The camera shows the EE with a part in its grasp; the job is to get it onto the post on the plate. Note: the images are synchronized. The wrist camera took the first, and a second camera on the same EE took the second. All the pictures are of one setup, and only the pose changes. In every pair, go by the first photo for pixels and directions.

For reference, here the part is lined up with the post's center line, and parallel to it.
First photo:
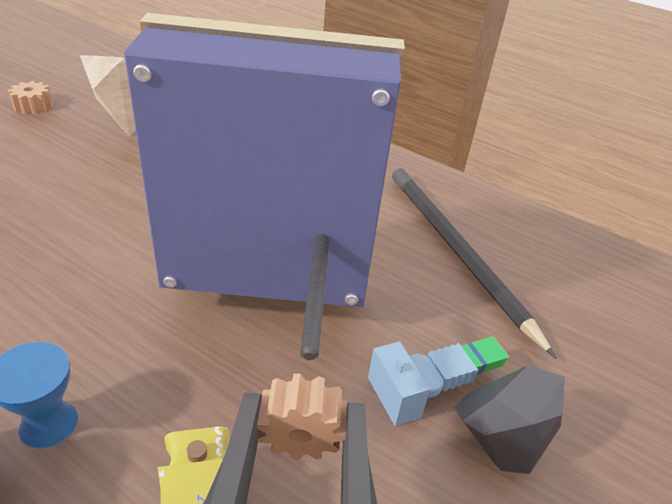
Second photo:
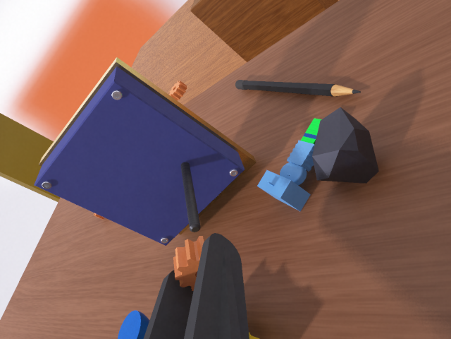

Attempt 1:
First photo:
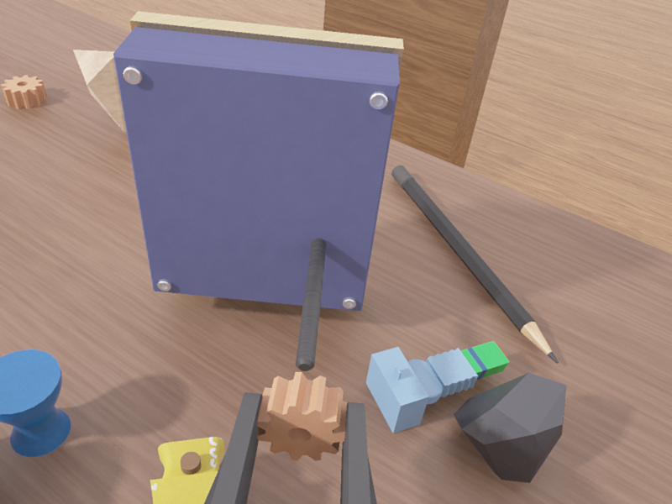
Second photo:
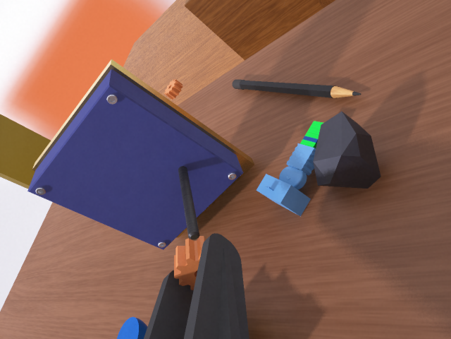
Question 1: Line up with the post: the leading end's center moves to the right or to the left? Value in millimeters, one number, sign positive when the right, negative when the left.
-1.3

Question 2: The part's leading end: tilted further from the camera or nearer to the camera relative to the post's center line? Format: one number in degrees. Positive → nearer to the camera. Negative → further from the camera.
-3

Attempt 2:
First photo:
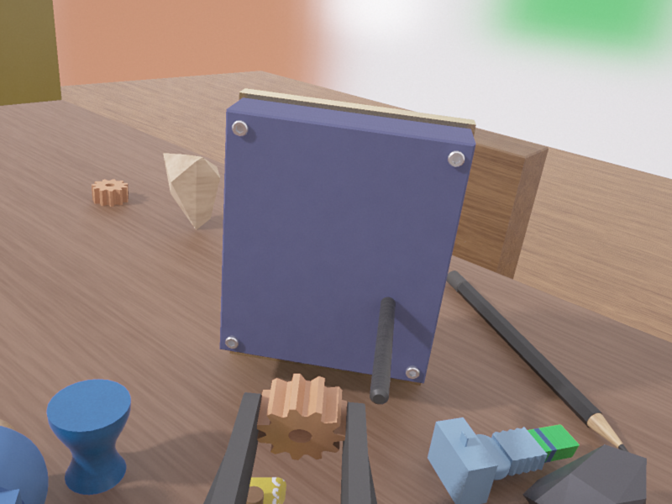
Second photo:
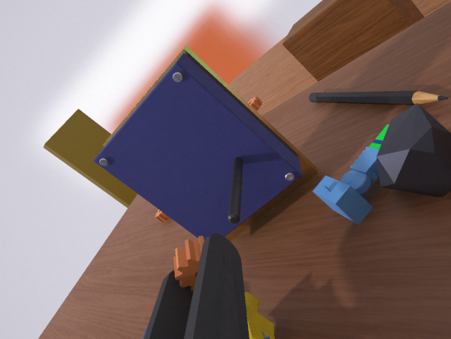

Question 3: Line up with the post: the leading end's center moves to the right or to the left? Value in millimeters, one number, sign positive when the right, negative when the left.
20.8

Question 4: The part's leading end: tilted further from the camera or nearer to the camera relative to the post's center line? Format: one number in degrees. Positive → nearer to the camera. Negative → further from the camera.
14

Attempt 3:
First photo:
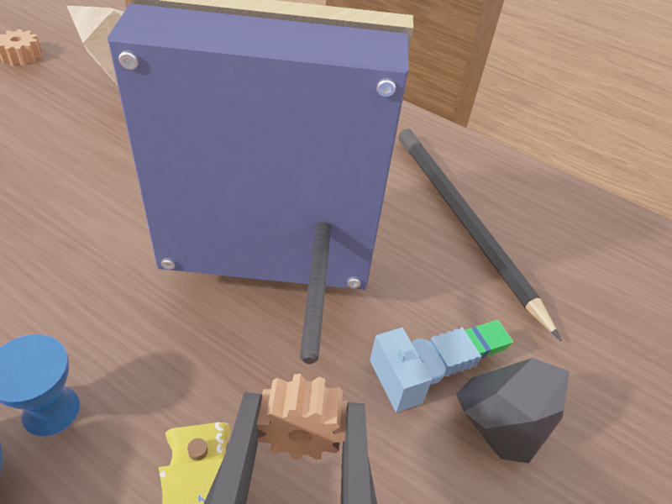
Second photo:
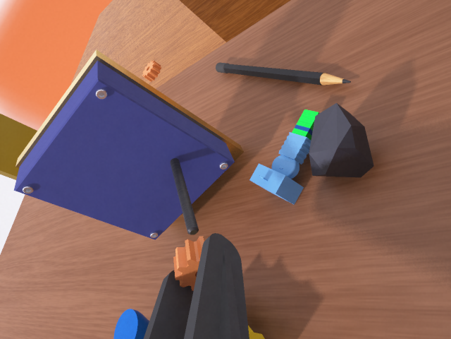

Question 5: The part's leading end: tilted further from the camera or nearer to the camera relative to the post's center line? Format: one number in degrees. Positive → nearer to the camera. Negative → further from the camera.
-7

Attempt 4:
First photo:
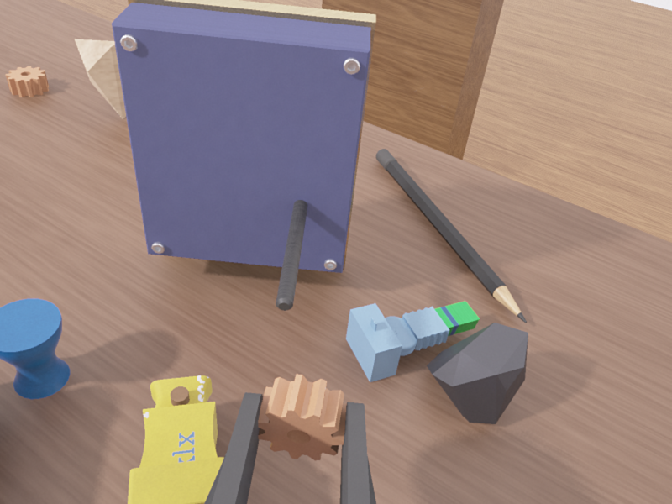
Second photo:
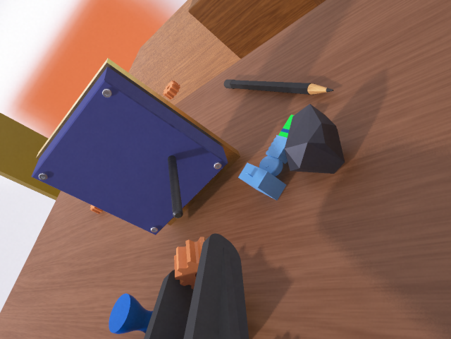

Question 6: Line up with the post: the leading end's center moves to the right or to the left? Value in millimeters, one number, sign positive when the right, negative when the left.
-10.4

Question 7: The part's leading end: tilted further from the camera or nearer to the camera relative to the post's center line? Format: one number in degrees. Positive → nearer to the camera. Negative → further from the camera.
2
